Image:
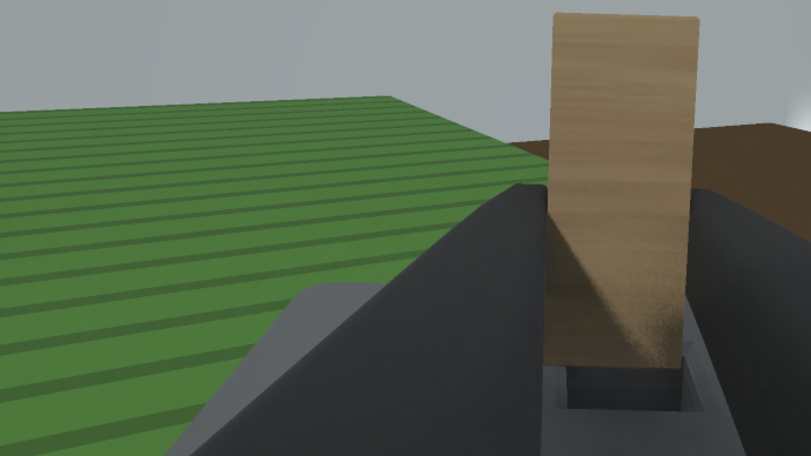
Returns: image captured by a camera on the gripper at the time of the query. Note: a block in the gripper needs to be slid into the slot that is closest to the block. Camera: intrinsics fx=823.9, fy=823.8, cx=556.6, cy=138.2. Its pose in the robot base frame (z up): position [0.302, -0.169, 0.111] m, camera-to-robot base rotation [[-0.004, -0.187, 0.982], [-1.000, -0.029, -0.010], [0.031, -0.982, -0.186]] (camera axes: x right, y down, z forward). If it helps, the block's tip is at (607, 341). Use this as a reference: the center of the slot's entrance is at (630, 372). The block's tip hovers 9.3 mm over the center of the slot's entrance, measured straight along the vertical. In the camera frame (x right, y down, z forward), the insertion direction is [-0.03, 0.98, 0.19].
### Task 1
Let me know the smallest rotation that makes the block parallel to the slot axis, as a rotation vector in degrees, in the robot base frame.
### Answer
[0, -2, 0]

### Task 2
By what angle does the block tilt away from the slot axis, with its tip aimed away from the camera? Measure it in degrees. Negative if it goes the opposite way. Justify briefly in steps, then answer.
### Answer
If it were straight, the block would be seen about 66° from end-on
It's seen about 68° from end-on
Its tail end leans 68 - 66 = 2° farther from the camera, so its tip points closer to the camera
Answer: -2

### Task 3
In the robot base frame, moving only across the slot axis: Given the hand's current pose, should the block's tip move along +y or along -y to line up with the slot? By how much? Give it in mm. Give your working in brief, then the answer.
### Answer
Move right ≈ 4.0 mm, along [-0.10, -1.00, 0.00]
Move farther from the camera ≈ 9.1 mm, along [1.00, -0.10, 0.00]
y: 4.0 × -1.0 + 9.1 × -0.1 = -4.9 mm
Answer: -y, 4.9 mm

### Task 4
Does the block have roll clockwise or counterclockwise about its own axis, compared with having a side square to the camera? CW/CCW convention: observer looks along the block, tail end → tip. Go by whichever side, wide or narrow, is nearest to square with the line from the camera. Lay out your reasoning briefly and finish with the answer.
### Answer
Across its tip, its midline runs from (546, 340) to (668, 343)
Square to the camera, that would run from (546, 338) to (668, 345)
So it's rolled about 5° counterclockwise
Answer: Counterclockwise

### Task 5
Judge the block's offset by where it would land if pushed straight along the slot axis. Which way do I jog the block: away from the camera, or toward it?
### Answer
away

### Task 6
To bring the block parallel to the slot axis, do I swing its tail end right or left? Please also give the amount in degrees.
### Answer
0°

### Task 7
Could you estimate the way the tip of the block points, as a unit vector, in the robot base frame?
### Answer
[-0.04, 0.00, -1.00]

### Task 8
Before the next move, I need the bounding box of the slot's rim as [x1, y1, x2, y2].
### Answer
[565, 342, 706, 406]

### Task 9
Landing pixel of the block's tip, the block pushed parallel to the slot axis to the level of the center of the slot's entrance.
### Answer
(604, 396)

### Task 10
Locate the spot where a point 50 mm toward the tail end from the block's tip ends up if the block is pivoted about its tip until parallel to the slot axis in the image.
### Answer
(621, 20)

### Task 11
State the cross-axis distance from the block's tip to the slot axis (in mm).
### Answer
9.9 mm
